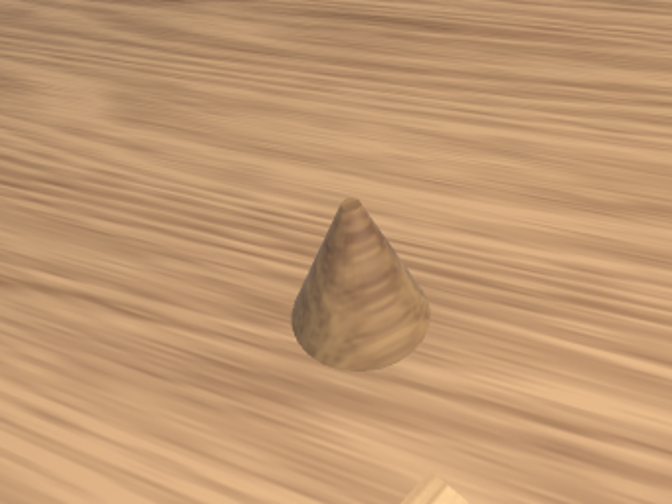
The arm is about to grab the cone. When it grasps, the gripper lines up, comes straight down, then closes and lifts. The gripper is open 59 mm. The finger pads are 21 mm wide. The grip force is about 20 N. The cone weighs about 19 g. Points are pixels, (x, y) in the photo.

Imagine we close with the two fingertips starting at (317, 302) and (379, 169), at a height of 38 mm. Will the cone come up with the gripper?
Yes.
